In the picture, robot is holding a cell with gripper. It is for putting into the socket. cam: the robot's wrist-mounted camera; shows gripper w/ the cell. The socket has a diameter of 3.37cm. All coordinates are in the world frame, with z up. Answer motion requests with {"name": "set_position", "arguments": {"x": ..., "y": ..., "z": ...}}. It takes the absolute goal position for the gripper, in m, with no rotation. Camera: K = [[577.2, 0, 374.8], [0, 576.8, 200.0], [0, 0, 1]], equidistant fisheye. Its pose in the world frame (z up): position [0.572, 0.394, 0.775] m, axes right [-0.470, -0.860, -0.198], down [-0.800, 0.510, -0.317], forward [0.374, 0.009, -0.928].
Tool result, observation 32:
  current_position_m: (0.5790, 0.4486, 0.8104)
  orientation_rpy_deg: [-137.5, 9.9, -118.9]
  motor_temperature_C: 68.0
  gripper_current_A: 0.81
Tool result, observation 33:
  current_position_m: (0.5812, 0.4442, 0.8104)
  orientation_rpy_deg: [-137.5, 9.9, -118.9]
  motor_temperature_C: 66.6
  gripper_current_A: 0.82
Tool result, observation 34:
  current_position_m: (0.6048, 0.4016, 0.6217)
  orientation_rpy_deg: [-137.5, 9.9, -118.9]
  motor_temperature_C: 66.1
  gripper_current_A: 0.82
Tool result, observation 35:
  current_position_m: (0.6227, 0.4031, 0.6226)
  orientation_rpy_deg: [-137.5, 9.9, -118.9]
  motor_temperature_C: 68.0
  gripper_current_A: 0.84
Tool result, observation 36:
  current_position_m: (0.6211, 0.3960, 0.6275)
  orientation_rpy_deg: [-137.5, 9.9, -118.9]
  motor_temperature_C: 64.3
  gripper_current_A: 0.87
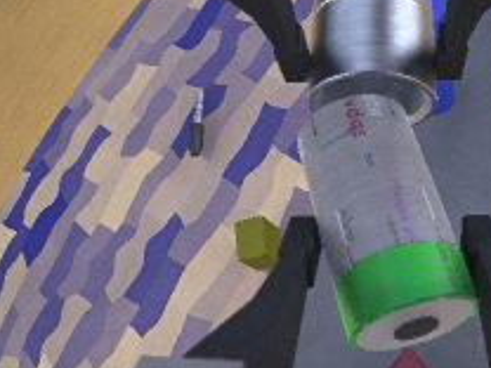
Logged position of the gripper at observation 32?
(0.5790, 0.4486, 0.8104)
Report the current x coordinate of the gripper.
0.6211
